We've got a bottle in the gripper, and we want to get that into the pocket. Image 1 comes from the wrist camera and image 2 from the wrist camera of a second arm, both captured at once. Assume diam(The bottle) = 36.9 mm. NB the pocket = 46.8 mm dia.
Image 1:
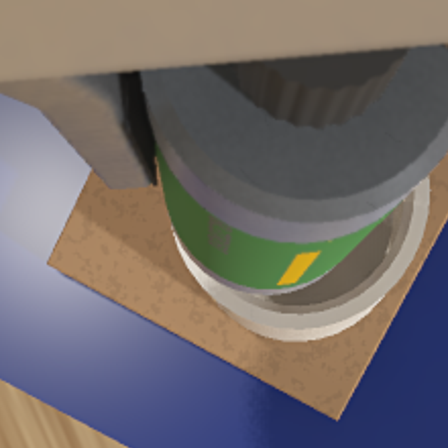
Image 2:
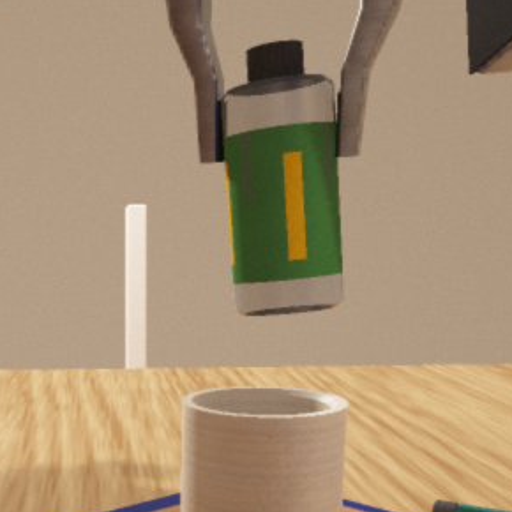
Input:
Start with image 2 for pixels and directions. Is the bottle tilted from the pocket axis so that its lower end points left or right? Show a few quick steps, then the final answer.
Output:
Lower end at (289, 310)
50 mm back along its center line: (280, 162)
If it were straight, that would be at (295, 161)
The difference has a component of 14.8 px left
At about 3.05 px/mm, that's 14.8 / 3.05 = 4.9 mm
Its upper end leans asin(4.9 / 50) = 6° that way, so its lower end points right
So: Right

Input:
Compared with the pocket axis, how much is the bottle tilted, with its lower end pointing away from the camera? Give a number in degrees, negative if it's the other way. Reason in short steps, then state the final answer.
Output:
If it were straight, the bottle would be seen about 85° from end-on
It's seen about 86° from end-on
Its upper end leans 86 - 85 = 1° away from the camera, so its lower end points toward the camera
So: -1

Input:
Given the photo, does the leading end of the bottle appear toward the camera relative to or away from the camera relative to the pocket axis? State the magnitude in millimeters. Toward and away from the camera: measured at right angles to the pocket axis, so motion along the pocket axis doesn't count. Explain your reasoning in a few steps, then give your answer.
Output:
Lower end at (289, 310), pocket at (263, 400)
Gap along the axis ≈ 31.6 mm
Pushed straight in, it lands at (285, 398)
Its miss has a component of 2.6 px away from the camera
Scale that way ≈ 0.53 px/mm
Offset = 2.6 / 0.53 = 4.9 mm
So: 4.9 mm away
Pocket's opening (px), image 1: (298, 196)
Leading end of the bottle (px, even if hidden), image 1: (265, 194)
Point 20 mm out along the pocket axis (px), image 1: (298, 174)
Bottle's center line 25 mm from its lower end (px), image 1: (275, 160)
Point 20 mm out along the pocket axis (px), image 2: (265, 344)
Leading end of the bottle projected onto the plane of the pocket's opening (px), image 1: (269, 226)
